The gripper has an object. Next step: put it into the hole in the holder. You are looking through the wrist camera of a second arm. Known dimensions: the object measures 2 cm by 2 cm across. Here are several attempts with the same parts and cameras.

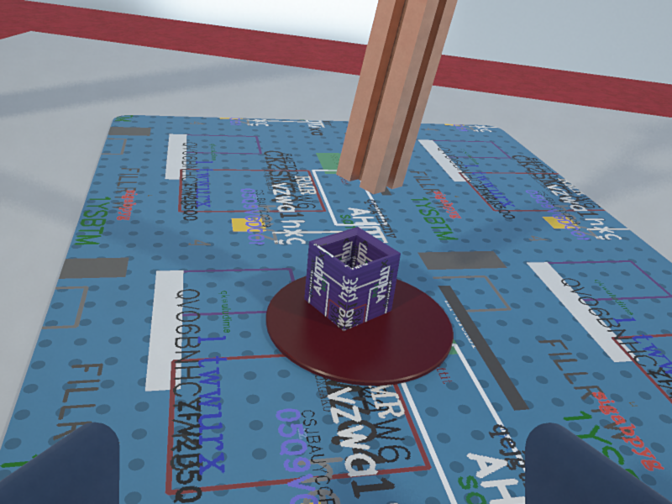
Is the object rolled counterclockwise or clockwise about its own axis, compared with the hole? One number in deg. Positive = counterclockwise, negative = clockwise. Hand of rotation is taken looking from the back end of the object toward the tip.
10
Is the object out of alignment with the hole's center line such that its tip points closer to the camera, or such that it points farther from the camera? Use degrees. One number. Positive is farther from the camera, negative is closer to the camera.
-2
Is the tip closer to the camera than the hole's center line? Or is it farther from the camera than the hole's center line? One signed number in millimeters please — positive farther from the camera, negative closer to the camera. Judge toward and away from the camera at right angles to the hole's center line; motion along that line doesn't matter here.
2.2
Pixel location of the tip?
[369, 180]
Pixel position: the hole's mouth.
[354, 247]
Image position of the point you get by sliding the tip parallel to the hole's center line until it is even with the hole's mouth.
[361, 245]
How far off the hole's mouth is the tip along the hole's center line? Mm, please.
30.8 mm

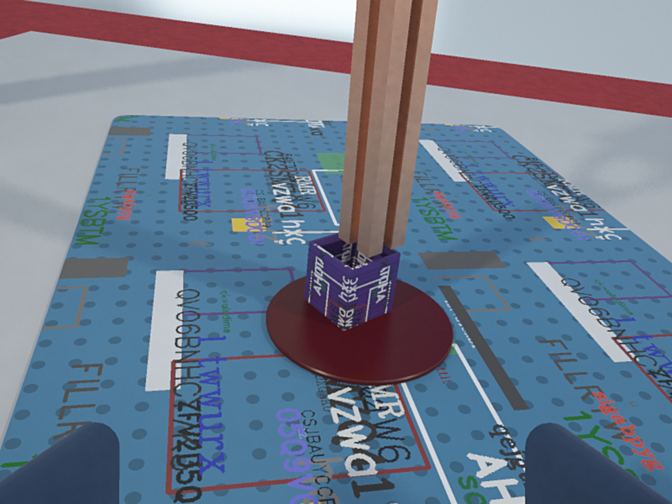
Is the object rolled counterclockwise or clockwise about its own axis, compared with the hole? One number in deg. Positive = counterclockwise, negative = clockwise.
-2
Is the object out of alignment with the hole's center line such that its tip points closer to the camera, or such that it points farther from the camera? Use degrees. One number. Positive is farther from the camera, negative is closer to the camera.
1
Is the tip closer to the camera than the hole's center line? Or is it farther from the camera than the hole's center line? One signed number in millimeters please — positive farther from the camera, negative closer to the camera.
-1.9
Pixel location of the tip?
[371, 241]
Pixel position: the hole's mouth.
[354, 247]
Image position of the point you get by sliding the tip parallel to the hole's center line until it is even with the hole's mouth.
[369, 251]
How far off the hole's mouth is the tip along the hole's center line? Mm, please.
5.1 mm

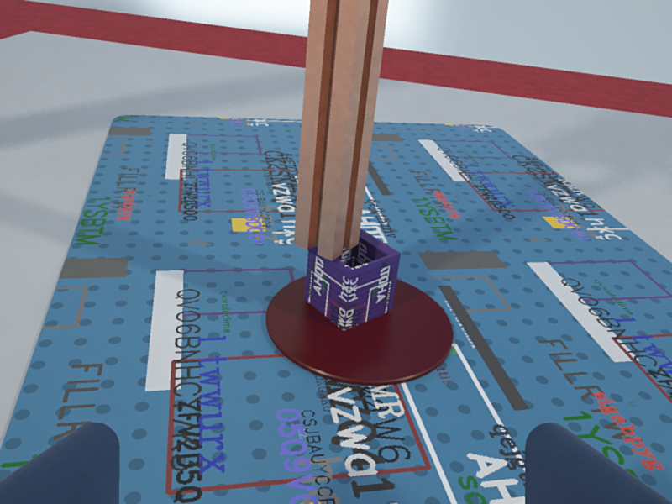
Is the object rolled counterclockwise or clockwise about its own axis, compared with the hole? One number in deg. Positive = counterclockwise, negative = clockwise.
16
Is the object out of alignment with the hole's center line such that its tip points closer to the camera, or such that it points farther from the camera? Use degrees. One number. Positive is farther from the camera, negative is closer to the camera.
0
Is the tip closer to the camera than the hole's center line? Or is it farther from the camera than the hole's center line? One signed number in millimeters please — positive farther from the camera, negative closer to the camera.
-2.7
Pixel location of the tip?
[326, 244]
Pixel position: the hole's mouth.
[354, 247]
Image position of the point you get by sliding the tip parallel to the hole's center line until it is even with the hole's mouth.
[326, 247]
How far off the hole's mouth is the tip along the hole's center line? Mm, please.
1.4 mm

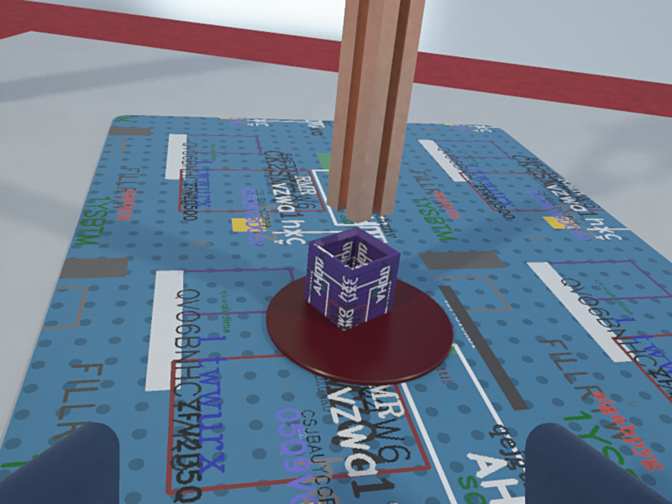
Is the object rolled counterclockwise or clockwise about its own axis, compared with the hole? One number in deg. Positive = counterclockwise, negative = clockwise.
0
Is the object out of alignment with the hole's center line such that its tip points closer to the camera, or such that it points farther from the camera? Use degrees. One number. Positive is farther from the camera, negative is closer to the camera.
0
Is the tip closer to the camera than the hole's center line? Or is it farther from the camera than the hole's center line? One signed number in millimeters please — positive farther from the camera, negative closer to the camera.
0.0
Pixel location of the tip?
[359, 208]
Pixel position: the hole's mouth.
[354, 247]
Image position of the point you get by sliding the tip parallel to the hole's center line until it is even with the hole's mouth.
[354, 247]
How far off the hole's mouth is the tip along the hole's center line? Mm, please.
18.5 mm

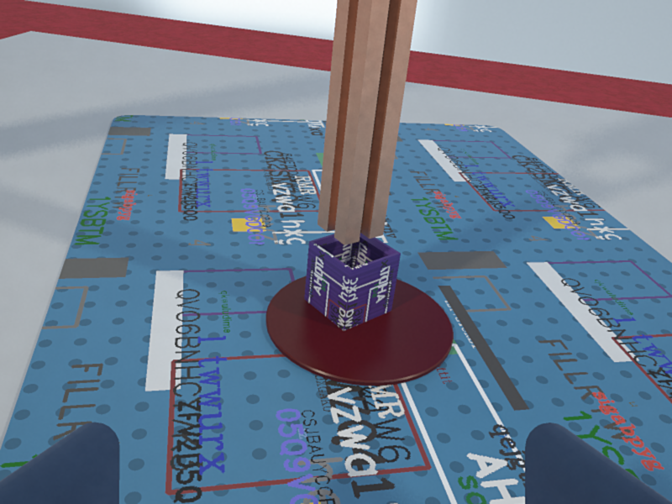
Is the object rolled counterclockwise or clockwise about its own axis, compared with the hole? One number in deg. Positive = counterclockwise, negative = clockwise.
-4
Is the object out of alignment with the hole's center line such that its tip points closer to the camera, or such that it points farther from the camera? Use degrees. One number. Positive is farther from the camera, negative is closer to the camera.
0
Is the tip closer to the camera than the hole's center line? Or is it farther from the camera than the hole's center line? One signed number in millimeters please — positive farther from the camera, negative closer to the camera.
-2.7
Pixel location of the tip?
[350, 229]
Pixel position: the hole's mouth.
[354, 247]
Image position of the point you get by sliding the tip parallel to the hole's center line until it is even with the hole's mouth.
[347, 249]
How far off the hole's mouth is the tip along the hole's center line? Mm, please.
9.5 mm

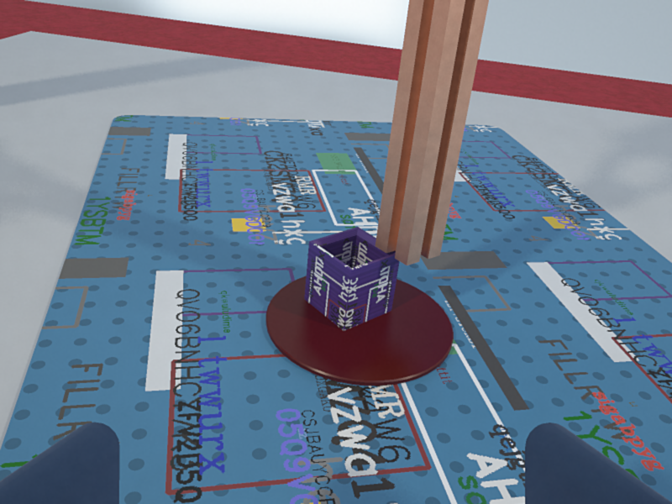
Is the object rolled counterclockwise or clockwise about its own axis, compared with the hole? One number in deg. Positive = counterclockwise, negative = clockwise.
-2
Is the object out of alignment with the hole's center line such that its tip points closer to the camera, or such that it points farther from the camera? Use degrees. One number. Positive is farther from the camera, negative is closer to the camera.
-2
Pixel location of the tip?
[407, 250]
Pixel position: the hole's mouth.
[354, 247]
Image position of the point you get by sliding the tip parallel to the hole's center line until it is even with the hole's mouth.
[407, 252]
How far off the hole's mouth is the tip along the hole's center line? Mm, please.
0.8 mm

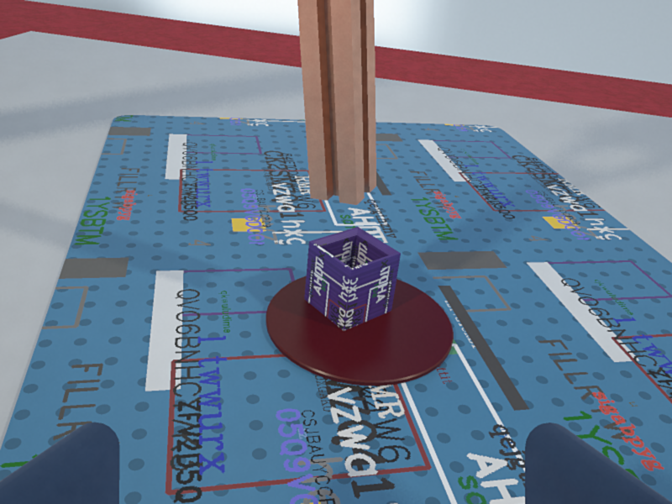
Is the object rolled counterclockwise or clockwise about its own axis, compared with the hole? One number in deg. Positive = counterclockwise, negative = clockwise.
25
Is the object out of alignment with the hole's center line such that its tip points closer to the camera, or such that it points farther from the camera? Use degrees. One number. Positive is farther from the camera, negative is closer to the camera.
-1
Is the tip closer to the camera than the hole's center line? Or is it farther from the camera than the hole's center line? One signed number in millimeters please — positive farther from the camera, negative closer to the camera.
-7.1
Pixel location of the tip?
[344, 192]
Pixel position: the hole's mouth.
[354, 247]
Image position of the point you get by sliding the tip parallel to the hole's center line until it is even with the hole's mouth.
[337, 253]
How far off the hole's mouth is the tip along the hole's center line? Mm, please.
28.4 mm

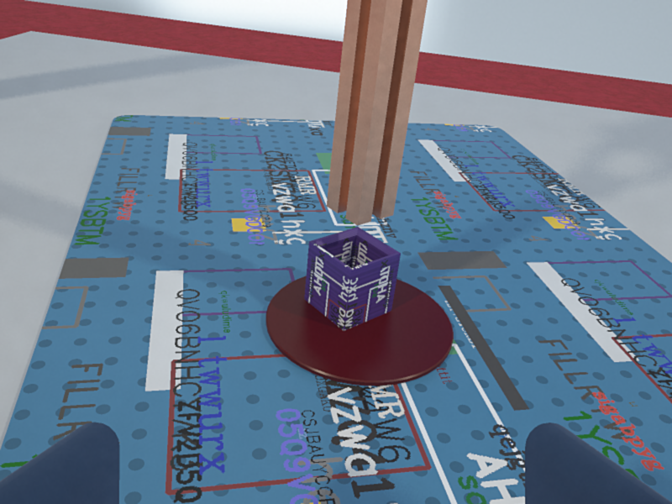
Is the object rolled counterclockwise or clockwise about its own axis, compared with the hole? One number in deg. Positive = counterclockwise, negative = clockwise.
0
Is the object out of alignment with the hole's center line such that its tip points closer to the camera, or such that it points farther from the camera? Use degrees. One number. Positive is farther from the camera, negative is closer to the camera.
0
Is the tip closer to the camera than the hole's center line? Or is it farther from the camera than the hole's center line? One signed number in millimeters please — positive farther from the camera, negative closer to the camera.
-0.1
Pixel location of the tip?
[359, 210]
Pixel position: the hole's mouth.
[354, 247]
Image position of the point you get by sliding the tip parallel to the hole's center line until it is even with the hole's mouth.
[355, 247]
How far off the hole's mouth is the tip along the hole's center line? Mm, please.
17.6 mm
